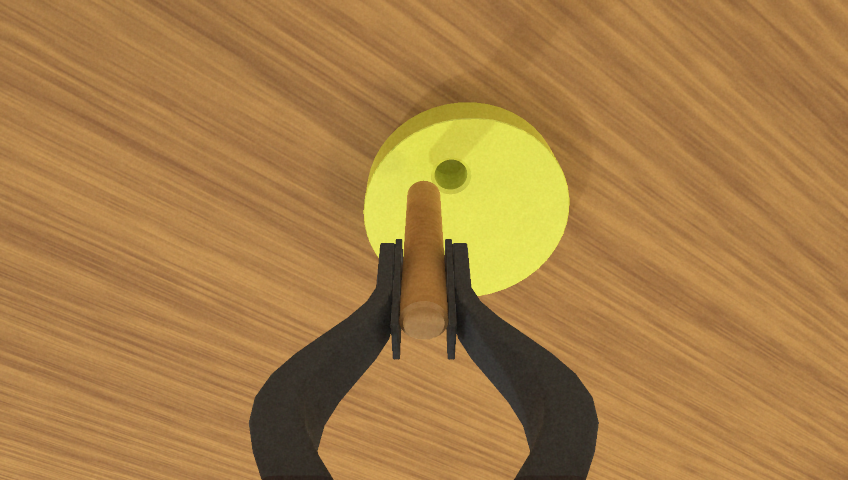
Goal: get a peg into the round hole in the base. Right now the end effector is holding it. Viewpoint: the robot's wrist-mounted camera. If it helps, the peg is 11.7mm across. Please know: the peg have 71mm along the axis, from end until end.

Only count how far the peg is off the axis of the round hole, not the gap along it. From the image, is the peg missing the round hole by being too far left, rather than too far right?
Yes
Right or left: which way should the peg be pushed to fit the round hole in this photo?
It should be pushed to the right.
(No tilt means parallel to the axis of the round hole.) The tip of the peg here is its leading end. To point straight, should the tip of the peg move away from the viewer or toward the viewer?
toward
